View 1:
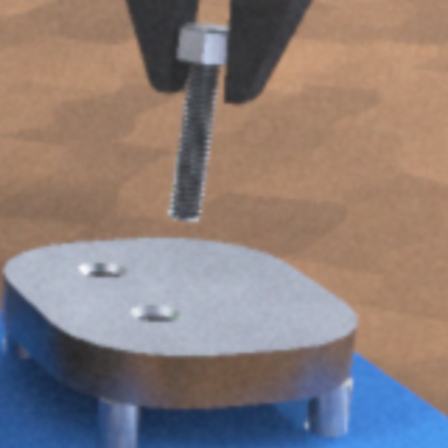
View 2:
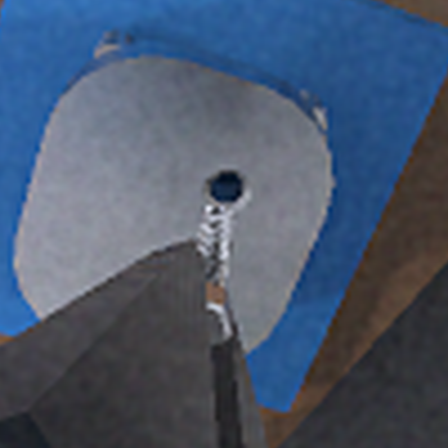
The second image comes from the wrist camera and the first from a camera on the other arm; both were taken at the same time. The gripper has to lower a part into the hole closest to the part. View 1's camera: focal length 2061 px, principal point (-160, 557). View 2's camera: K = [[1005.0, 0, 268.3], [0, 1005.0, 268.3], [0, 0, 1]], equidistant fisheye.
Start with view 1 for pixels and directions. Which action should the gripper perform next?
Tilt the part's back end 2.6° left and 4.6° toward the camera, pivoting on its leading end. Move the part 2.4 mm left and 1.1 mm away from the camera. Then slide it straight in.

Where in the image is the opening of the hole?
(156, 313)

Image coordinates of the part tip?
(184, 218)

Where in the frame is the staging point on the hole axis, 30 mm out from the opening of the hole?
(176, 67)

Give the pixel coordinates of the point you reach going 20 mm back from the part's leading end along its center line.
(207, 47)

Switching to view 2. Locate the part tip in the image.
(218, 219)

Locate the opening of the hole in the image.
(226, 191)

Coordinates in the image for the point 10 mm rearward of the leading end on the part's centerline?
(209, 263)

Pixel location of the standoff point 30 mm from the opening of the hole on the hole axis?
(226, 317)

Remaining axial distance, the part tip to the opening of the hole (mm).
12.5 mm

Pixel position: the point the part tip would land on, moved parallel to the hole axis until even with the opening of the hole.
(219, 174)

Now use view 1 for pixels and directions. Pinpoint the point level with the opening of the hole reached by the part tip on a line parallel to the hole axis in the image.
(175, 318)

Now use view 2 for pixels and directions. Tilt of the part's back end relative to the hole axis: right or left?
left

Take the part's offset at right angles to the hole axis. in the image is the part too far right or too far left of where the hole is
too far left
